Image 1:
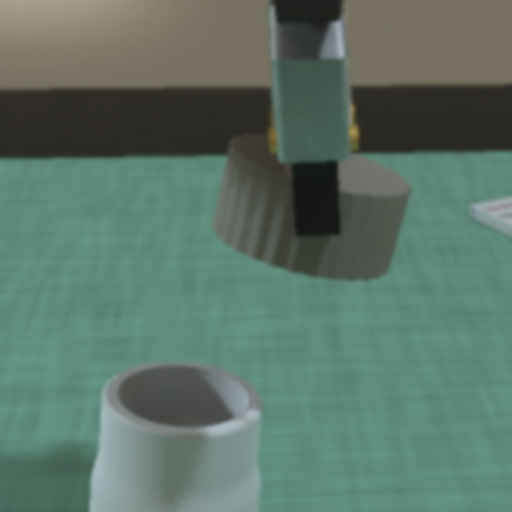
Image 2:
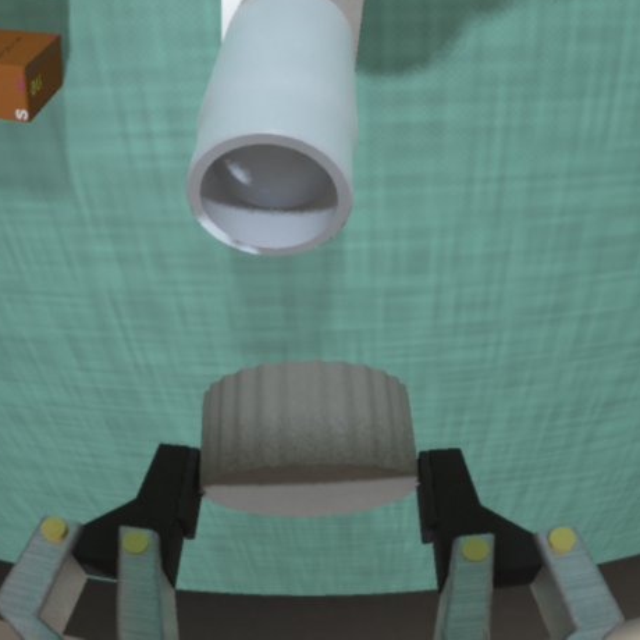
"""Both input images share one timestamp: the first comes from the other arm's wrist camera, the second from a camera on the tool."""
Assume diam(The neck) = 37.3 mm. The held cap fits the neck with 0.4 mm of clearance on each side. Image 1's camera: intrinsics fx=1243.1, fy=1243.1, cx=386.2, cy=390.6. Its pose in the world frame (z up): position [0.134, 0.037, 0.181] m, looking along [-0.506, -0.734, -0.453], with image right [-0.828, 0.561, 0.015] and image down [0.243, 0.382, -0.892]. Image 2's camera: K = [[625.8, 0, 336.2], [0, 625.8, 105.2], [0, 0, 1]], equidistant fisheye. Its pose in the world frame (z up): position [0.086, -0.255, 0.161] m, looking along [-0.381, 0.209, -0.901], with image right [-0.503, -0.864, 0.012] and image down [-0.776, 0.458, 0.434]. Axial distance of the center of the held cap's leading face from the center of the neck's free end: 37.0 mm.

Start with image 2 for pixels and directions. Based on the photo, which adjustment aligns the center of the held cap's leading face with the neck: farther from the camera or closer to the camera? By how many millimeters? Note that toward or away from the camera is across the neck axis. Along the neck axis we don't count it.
Closer, 23 mm
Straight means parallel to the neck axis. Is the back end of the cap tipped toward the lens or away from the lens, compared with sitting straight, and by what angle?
Away from the lens, 7°
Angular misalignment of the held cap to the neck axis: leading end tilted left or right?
Left
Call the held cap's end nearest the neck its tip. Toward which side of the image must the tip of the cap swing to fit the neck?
Right
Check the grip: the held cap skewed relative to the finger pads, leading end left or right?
Left
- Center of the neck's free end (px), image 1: [183, 395]
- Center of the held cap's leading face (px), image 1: [301, 245]
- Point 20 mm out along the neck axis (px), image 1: [189, 318]
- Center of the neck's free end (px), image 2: [268, 199]
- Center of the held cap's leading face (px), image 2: [305, 404]
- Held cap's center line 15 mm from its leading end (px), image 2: [308, 472]
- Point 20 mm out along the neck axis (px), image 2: [259, 267]
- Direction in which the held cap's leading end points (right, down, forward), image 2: [-0.06, -0.64, 0.76]
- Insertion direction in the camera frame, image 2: [0.00, -0.54, 0.84]
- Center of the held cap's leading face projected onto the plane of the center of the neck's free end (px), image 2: [310, 272]
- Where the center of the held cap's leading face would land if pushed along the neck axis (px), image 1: [284, 387]
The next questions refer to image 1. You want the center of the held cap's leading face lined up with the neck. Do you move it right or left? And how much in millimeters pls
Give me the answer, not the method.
Left, 24 mm
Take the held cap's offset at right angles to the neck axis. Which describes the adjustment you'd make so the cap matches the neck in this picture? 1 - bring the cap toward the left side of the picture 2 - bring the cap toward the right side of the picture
1
